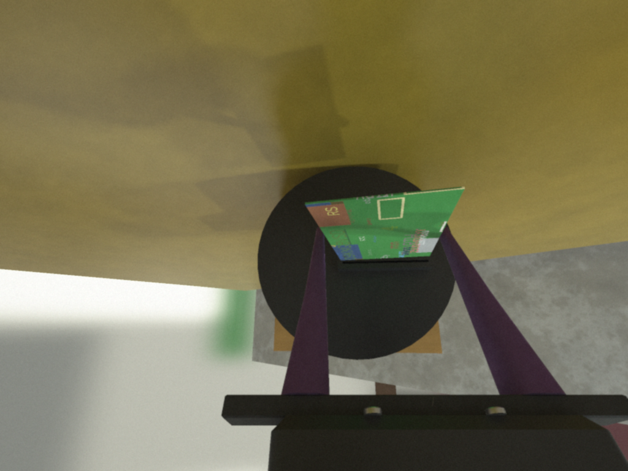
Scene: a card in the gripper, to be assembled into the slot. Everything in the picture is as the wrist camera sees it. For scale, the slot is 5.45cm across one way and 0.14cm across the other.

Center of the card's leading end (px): x=383, y=257
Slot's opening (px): x=384, y=261
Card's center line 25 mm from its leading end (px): x=382, y=246
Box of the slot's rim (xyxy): [343, 259, 427, 263]
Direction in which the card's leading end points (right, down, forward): [0.24, 0.32, 0.92]
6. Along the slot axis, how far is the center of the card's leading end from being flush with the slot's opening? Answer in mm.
Hard to tell when looking along the axis: probably 0 to 18 mm. A look from the side would help.
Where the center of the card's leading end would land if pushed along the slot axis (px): x=382, y=259
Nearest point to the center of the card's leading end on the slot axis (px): x=386, y=259
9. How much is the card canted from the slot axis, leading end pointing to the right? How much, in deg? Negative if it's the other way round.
7
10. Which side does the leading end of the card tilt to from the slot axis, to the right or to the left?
Right
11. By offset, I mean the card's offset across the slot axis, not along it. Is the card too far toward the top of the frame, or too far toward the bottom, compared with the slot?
Too far toward the top
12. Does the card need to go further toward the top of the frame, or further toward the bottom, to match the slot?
Further toward the bottom
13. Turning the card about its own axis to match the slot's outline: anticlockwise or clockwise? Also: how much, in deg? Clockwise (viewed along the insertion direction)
0°
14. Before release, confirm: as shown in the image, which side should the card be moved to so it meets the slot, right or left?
Right
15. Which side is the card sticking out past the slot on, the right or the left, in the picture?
left
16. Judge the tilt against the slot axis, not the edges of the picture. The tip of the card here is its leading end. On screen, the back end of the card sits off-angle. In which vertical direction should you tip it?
Down
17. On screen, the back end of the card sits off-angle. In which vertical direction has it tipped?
Up
